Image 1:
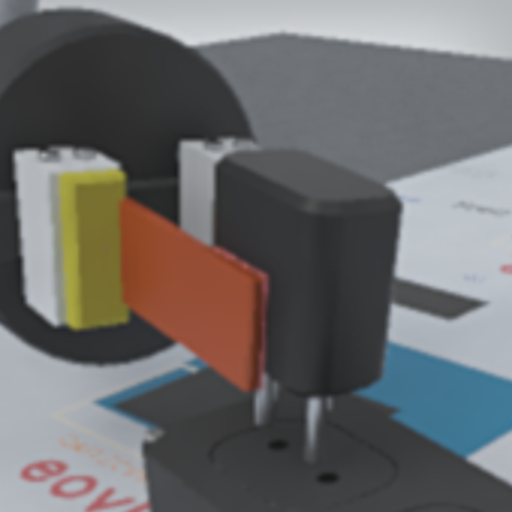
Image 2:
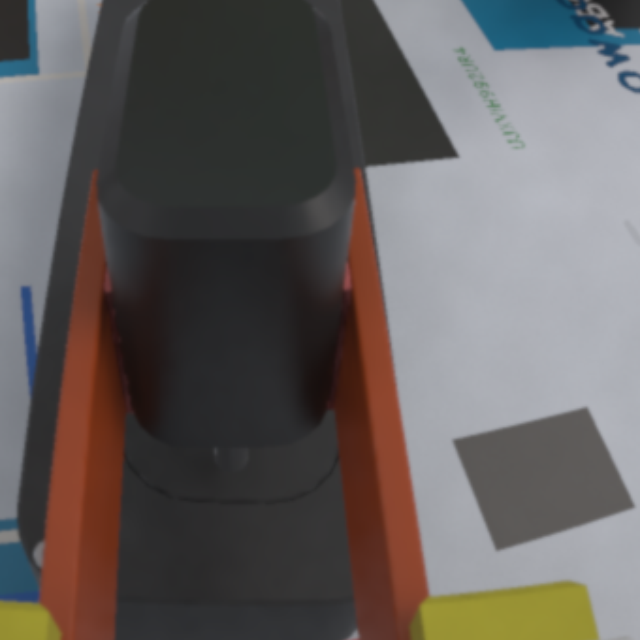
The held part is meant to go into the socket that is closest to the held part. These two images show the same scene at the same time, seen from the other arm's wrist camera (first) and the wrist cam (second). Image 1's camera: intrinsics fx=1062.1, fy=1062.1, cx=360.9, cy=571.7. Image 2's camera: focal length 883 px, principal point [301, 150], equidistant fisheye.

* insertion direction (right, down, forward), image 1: [0.00, 0.83, 0.56]
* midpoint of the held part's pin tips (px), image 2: [230, 403]
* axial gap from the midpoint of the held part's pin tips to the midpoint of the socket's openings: 2 mm
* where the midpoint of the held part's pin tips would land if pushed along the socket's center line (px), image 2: [229, 411]
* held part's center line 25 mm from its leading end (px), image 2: [228, 291]
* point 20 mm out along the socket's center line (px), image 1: [299, 374]
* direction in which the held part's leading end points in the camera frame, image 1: [-0.10, 0.83, 0.56]
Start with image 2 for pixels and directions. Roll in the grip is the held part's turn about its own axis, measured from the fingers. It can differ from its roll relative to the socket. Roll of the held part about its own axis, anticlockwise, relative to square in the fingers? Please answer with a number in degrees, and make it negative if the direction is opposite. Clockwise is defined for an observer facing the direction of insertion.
0
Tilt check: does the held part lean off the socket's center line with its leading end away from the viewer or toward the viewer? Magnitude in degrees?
3° toward
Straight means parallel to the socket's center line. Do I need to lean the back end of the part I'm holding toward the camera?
Yes.
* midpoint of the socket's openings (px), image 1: [302, 461]
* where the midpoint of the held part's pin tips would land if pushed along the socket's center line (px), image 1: [289, 451]
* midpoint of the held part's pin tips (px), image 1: [288, 442]
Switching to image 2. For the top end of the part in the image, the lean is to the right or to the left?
left
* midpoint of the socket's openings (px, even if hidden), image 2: [230, 379]
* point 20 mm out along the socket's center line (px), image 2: [241, 301]
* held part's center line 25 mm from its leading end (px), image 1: [296, 332]
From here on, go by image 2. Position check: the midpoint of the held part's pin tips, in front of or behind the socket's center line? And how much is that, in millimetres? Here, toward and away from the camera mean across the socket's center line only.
5 mm in front
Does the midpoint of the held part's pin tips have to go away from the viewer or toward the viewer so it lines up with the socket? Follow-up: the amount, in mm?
5 mm away
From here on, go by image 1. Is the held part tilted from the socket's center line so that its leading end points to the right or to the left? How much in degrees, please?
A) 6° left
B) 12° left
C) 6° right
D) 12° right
A
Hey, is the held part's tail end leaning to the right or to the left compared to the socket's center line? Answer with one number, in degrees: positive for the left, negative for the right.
-6
